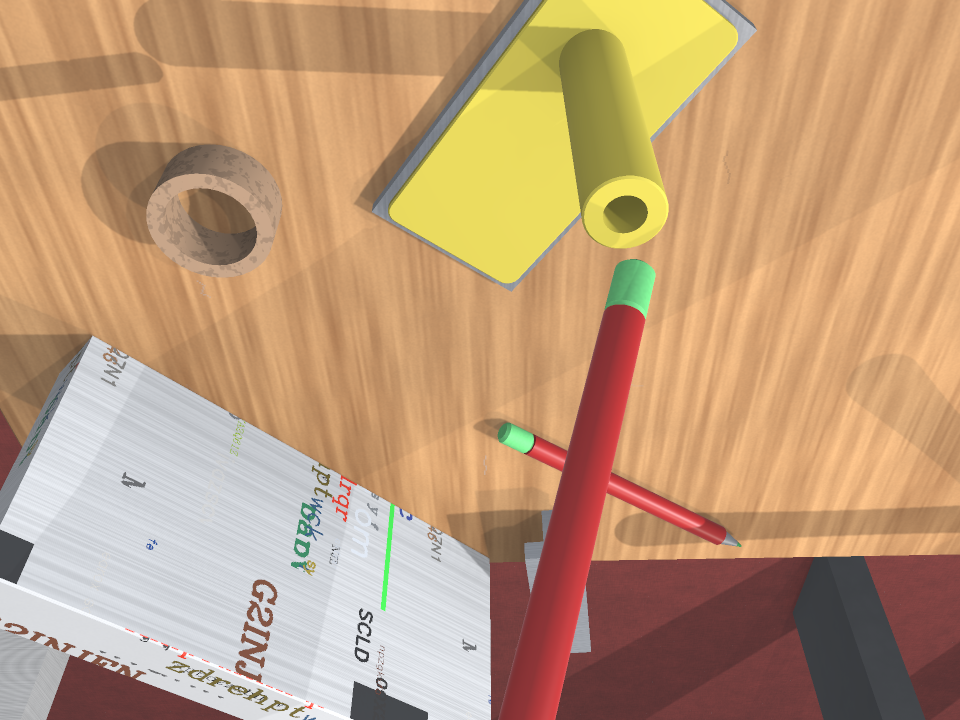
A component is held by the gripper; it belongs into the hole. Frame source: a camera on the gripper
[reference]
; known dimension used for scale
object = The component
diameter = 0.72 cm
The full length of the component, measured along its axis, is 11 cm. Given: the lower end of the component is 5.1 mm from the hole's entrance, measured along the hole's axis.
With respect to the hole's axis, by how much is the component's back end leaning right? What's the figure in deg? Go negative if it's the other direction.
-19
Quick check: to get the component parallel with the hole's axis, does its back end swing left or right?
right
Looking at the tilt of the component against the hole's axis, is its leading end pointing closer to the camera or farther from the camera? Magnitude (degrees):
closer, 10°
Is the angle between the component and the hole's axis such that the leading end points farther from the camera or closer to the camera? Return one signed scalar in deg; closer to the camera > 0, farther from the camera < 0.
10
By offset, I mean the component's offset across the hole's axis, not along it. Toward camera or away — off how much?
8.2 mm away from the camera.
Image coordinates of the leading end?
x=636, y=268
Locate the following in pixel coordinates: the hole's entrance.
x=625, y=214
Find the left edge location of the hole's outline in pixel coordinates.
x=603, y=219
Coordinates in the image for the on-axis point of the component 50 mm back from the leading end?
x=573, y=525
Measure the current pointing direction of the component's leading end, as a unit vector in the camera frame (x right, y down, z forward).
[0.27, -0.81, 0.52]
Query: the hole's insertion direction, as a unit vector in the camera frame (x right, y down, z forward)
[0.00, -0.68, 0.73]
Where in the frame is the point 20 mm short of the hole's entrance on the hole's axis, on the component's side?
x=640, y=285
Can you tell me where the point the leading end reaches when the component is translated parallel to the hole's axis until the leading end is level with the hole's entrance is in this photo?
x=632, y=251
